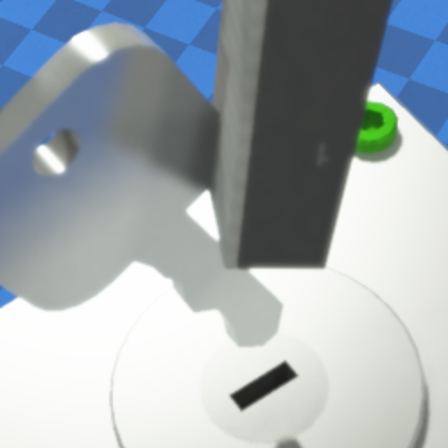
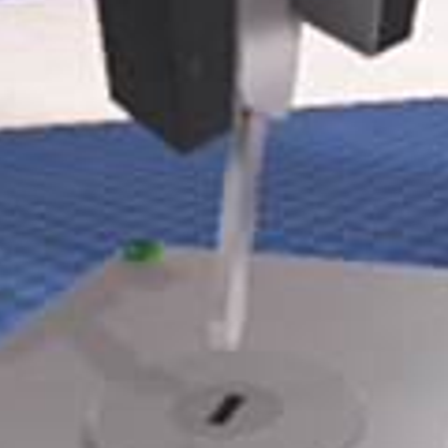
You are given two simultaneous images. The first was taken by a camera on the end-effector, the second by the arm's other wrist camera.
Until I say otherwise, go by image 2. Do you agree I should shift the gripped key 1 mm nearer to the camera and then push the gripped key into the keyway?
No. That move goes the wrong way. Tilt the gripped key's top 11° to the left and 18° nearer to the camera, pivoting on its tip. Roll it 3° clockwise, as seen from its top. Shift the gripped key 1 mm further from the camera. Then slide it straight in.
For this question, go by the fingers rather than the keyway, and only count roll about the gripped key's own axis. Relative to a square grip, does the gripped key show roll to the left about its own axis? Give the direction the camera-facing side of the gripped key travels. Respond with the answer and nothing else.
no
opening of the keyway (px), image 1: x=263, y=385
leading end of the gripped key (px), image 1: x=264, y=332
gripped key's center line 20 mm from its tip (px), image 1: x=174, y=253
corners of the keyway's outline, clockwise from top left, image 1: x=228, y=395, x=285, y=360, x=299, y=376, x=241, y=412
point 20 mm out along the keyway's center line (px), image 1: x=250, y=276
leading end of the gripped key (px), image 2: x=224, y=347
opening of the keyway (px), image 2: x=226, y=409
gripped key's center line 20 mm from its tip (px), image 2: x=246, y=162
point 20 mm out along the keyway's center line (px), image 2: x=214, y=237
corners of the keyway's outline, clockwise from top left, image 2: x=228, y=394, x=247, y=396, x=224, y=426, x=204, y=423
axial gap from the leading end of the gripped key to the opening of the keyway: 8 mm
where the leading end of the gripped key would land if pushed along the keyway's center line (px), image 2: x=229, y=415
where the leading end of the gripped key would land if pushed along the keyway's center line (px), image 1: x=268, y=374
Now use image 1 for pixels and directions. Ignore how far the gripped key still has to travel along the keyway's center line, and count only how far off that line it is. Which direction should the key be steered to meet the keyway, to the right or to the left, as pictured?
It should be steered to the left.
